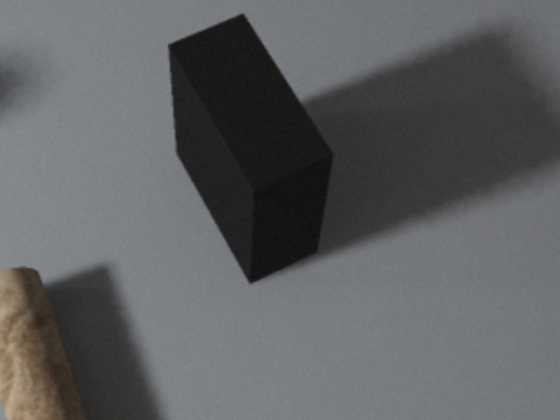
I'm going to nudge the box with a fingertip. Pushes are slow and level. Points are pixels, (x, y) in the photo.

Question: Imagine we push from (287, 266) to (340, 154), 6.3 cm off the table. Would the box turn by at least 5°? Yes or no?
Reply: Yes
